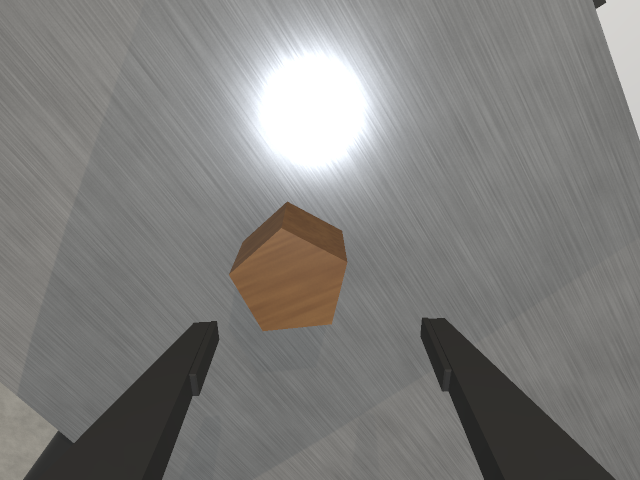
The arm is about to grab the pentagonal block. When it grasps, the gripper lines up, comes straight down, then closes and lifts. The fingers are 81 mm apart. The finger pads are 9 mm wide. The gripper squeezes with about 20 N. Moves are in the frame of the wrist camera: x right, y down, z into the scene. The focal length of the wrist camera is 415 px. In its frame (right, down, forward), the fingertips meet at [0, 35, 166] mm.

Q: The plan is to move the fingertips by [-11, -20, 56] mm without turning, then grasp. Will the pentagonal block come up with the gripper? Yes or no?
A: Yes
